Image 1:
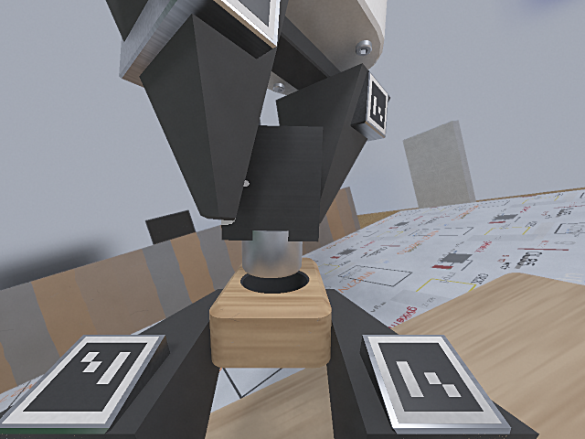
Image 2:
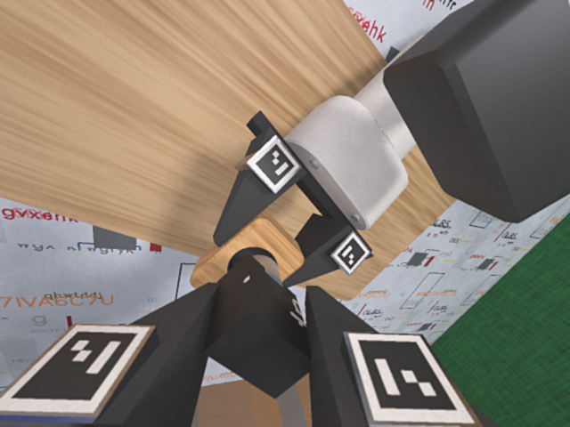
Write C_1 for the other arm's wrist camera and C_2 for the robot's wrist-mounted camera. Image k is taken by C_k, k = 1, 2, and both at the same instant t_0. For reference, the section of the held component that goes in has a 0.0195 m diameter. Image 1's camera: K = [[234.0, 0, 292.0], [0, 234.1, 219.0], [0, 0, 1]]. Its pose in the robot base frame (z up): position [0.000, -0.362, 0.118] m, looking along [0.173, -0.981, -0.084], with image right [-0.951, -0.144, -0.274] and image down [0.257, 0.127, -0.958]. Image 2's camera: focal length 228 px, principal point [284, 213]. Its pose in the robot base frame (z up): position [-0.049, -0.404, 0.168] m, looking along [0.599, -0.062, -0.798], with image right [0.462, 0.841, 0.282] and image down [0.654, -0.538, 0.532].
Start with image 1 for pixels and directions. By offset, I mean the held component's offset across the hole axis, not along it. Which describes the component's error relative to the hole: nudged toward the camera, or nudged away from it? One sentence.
It's nudged toward the camera.
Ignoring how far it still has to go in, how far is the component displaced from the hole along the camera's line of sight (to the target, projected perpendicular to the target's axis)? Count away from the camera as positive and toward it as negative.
-2 mm
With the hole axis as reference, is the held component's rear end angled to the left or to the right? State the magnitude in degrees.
1 degree right
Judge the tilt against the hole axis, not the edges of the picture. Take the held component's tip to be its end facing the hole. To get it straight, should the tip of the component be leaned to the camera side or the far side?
Lean it 2° to the camera side.
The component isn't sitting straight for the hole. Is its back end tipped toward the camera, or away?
Toward
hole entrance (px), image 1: [275, 278]
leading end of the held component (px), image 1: [272, 266]
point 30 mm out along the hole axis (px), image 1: [274, 189]
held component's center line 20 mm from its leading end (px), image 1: [272, 206]
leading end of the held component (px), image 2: [257, 273]
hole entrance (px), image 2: [252, 269]
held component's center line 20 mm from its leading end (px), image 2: [259, 303]
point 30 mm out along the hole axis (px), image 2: [253, 317]
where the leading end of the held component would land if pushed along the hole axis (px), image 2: [256, 267]
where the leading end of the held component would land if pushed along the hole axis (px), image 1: [272, 280]
